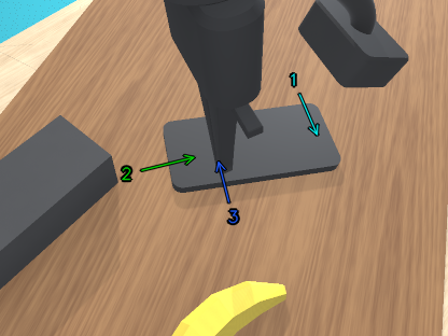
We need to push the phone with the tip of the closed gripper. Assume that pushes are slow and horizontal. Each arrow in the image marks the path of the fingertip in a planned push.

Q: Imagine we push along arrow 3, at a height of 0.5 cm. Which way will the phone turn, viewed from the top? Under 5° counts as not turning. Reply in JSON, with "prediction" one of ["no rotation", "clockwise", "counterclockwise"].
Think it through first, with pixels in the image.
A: The push goes from [228, 202] to [218, 162].
In the image, it goes mostly up.
The center of mass is at [249, 145].
The push's line passes left of the center of mass.
Pushing up, left of the center of mass, turns it clockwise.
Answer: {"prediction": "clockwise"}
